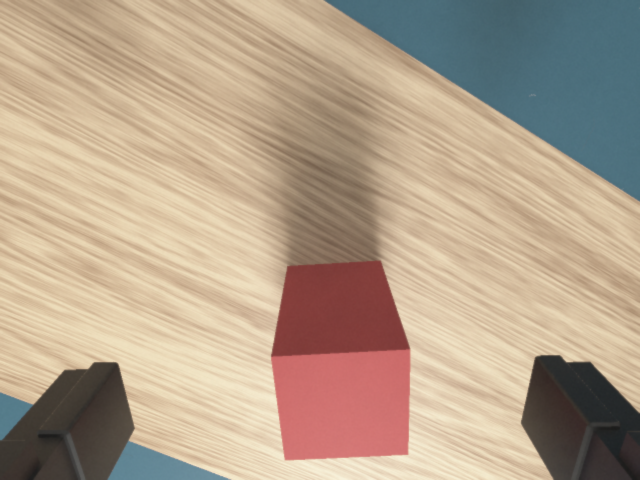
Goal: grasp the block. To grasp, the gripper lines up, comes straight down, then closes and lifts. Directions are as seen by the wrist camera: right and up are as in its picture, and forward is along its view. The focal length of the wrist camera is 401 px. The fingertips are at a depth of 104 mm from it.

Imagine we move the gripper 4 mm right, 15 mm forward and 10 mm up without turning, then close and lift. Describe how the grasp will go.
It's held firmly, and lifts cleanly.
